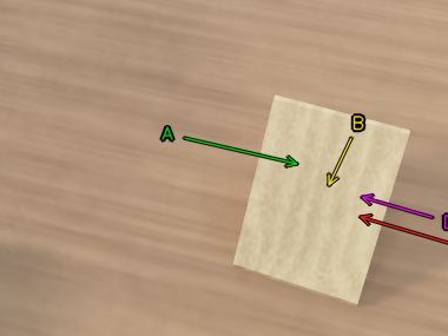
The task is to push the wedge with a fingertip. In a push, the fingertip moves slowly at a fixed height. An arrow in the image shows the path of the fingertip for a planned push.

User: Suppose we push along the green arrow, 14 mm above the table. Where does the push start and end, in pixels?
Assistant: From (184, 138) to (296, 163)

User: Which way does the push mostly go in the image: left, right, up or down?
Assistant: right

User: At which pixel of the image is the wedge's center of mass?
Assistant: (321, 195)

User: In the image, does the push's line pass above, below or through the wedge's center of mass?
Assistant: Above it

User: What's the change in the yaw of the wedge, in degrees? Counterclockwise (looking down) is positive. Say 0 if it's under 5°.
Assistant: -22
